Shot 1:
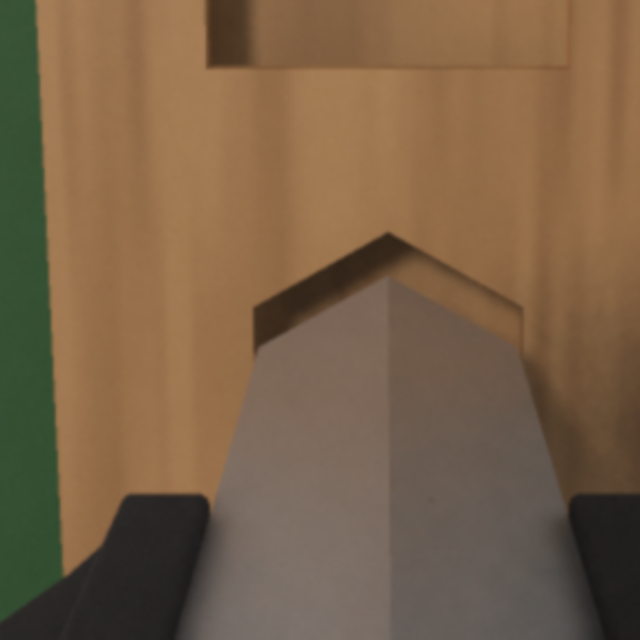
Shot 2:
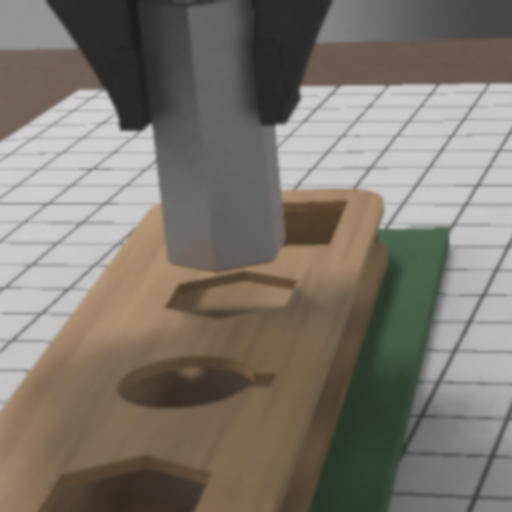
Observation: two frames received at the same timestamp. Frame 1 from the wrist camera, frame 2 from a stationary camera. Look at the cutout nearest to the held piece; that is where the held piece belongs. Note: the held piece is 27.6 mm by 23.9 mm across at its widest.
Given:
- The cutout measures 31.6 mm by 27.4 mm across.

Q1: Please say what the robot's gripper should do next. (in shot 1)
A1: It's lined up and straight, so slide it straight in.
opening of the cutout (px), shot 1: (388,381)
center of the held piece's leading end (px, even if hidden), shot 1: (387,413)
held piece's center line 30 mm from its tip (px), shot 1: (388,594)
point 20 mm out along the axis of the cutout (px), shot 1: (388,473)
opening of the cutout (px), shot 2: (231,294)
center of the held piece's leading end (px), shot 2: (227,254)
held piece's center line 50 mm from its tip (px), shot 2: (204,26)
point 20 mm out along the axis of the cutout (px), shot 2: (222,207)
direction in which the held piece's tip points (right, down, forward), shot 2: [0.07, 0.91, 0.41]
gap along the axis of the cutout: 9.1 mm
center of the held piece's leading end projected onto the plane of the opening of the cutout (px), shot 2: (231,293)
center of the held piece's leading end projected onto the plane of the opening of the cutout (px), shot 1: (388,376)
